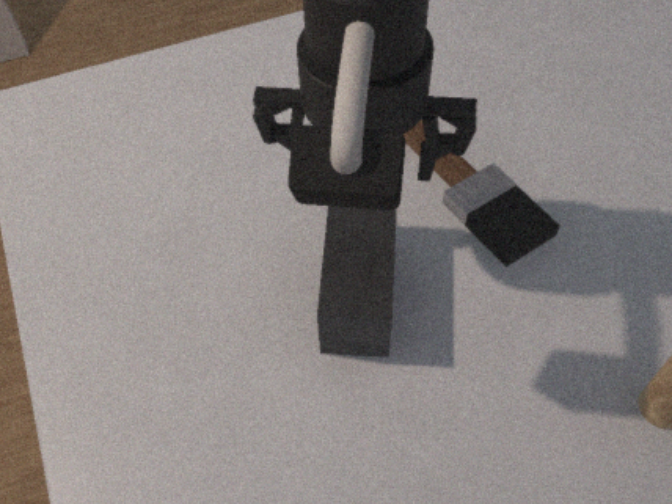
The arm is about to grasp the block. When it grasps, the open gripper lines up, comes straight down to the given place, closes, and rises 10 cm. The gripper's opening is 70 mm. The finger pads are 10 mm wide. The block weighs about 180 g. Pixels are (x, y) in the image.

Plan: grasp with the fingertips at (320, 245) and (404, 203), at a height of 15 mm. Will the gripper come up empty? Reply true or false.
true
